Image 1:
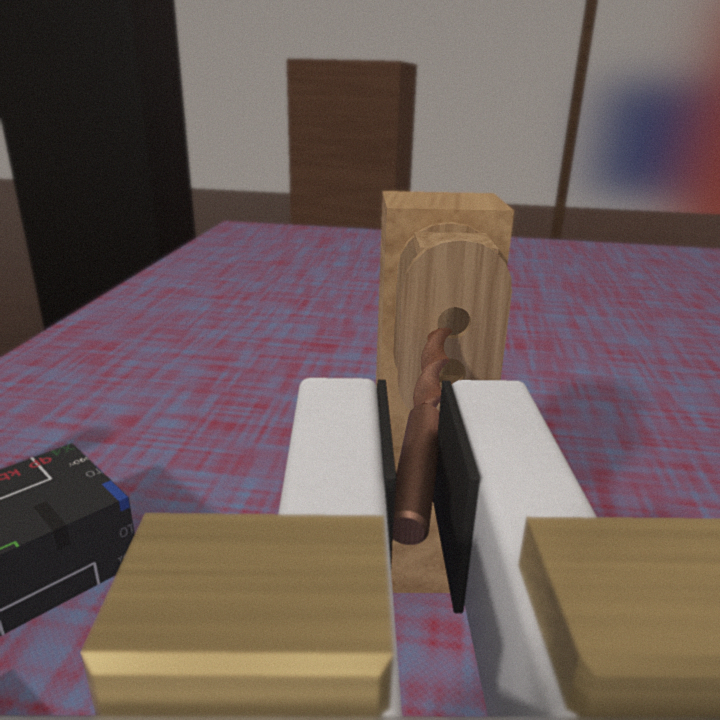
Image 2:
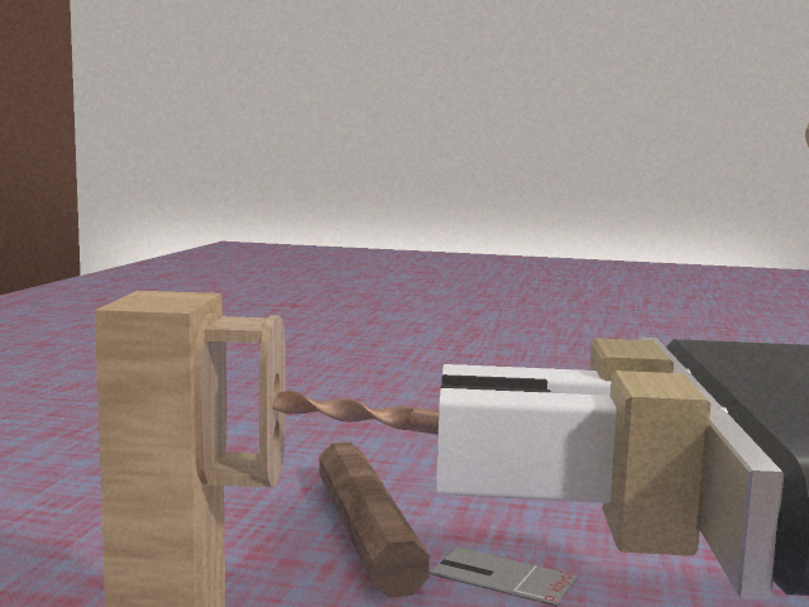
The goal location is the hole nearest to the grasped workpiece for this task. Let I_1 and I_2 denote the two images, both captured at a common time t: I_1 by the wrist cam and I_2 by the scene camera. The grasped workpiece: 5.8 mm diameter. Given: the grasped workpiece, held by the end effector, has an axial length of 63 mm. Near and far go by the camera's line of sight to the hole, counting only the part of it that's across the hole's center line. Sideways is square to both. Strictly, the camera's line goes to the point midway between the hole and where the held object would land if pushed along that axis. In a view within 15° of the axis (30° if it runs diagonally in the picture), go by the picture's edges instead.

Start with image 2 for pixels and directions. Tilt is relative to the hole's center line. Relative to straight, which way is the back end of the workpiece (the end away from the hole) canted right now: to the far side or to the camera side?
Camera side
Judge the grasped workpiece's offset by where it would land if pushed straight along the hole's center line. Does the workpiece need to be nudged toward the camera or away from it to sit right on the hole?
Away from it
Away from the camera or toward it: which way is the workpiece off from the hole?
toward
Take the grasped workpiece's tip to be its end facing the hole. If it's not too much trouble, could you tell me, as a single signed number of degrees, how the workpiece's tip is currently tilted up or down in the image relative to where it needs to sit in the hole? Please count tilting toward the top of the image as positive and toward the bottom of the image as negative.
+5°
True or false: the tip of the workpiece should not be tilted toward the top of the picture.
True
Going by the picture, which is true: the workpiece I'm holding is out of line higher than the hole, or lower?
lower
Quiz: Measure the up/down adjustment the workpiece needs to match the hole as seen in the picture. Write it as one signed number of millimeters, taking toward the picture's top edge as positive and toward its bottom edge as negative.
+3.2 mm
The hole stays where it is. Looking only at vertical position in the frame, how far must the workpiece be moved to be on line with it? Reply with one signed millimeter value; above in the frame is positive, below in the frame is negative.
+3.2 mm
